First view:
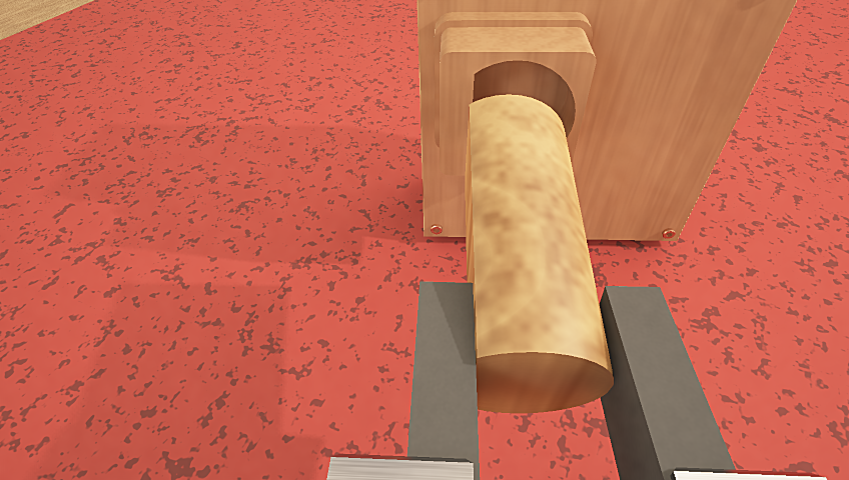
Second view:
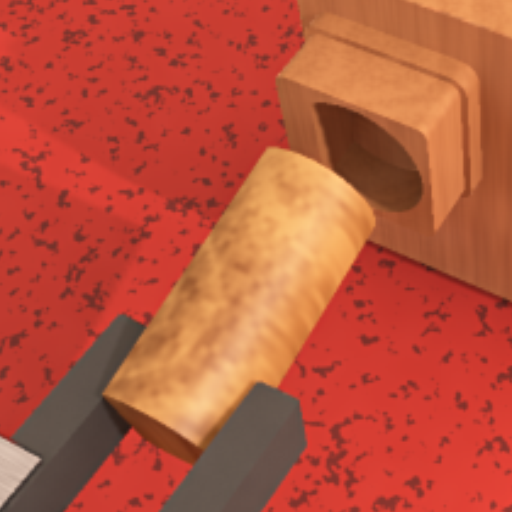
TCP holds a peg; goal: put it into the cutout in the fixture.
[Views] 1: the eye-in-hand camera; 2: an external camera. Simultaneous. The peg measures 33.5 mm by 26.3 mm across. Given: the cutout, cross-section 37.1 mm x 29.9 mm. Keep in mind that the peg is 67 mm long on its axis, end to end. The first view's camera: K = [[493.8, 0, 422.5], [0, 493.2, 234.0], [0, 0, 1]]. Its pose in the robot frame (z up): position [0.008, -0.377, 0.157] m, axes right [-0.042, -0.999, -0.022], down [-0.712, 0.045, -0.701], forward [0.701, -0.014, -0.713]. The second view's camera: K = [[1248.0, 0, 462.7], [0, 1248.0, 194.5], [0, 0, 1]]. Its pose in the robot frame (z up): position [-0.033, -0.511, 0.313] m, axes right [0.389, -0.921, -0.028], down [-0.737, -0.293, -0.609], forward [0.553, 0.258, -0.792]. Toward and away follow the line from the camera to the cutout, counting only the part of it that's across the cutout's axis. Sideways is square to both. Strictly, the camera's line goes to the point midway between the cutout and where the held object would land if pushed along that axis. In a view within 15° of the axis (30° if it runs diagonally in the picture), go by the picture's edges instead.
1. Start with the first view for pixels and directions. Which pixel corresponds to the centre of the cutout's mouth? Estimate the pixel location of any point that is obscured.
(510, 120)
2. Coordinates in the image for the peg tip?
(501, 144)
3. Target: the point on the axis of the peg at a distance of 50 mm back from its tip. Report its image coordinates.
(515, 308)
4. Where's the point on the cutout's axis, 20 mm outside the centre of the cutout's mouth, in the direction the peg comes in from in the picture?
(516, 161)
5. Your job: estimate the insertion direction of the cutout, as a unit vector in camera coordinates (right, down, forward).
[0.05, -0.71, 0.70]
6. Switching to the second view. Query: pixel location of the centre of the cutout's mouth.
(357, 159)
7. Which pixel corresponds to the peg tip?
(314, 191)
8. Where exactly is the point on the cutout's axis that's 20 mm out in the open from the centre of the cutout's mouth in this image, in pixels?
(313, 217)
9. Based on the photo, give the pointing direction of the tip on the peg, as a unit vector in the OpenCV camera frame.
[0.45, -0.79, 0.41]
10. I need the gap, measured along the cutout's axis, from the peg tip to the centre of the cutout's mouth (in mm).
14 mm
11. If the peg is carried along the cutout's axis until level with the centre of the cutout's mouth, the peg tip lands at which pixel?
(344, 151)
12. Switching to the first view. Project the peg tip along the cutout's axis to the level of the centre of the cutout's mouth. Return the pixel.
(498, 117)
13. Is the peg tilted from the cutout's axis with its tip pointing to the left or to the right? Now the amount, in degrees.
right, 1.1 degrees
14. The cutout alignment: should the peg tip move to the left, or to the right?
right
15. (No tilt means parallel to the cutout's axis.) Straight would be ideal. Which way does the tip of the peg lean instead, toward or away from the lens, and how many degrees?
Toward the lens, 8.0°
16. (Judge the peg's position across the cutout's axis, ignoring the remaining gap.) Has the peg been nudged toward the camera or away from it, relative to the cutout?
Toward it
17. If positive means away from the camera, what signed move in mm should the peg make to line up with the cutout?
+2 mm
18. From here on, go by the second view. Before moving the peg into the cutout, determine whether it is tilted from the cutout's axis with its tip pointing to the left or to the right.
left
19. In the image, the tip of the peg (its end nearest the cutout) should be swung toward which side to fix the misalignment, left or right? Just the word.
right
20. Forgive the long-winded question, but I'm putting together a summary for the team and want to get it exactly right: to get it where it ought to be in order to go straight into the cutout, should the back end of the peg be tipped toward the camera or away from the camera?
Toward
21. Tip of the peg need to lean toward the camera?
No
